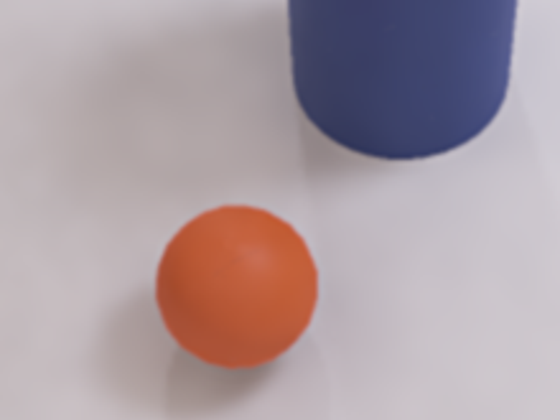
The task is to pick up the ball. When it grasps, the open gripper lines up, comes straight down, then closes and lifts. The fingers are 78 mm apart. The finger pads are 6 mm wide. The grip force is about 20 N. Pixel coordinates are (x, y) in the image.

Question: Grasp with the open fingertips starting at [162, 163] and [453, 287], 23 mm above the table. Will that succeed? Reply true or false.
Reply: false
